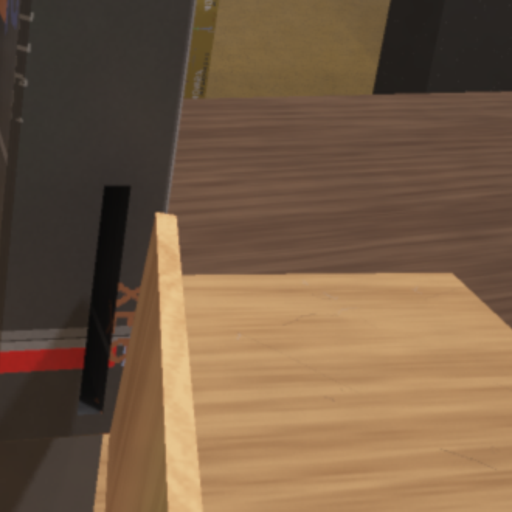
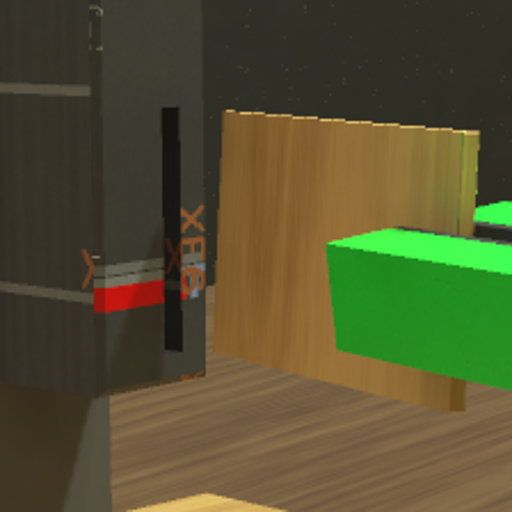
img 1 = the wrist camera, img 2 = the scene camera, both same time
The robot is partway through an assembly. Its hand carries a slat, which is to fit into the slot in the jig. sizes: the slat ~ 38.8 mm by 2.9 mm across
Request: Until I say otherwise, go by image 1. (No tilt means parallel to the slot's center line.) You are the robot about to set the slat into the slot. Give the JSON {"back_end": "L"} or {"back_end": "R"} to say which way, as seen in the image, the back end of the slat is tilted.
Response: {"back_end": "L"}
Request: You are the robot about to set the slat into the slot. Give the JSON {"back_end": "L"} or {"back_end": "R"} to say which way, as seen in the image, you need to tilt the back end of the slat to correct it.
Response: {"back_end": "R"}
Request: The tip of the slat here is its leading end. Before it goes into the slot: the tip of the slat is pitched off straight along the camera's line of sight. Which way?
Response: Away from the lens
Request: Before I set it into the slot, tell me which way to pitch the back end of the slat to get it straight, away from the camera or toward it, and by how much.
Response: Away from the camera by 7°
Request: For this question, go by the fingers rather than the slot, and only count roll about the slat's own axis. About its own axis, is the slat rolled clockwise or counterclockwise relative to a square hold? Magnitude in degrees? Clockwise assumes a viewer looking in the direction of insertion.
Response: Clockwise, 11°
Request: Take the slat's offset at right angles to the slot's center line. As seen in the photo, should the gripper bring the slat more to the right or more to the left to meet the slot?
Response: It should bring it more to the left.
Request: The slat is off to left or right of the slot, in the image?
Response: Right
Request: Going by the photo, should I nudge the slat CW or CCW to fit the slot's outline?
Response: Nudge it 4° CCW.
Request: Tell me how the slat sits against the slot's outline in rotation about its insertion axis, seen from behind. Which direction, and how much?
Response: Clockwise, 4 degrees
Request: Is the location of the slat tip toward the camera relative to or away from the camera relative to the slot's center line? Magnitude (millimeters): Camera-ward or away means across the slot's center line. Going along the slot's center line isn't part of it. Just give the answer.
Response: Away, 1.8 mm
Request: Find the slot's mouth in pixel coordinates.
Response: [103, 304]
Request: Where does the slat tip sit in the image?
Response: [141, 330]
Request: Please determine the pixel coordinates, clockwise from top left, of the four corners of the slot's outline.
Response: [103, 185], [131, 185], [102, 413], [77, 415]
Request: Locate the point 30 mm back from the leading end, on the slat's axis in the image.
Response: [141, 472]
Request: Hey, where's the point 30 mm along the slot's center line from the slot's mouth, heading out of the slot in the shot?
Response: [156, 432]
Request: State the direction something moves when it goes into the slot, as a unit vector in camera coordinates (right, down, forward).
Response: [-0.26, -0.28, 0.93]
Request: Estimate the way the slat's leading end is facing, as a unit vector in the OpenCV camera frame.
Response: [0.00, -0.25, 0.97]
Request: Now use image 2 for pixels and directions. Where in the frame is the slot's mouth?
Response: [172, 231]
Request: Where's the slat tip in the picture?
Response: [224, 232]
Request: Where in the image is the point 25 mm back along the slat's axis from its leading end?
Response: [314, 247]
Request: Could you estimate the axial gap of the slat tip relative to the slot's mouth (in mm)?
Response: 7.8 mm
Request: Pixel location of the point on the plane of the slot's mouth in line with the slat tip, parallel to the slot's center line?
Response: [189, 228]
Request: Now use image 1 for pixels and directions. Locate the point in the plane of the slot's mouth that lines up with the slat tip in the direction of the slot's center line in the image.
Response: [128, 302]
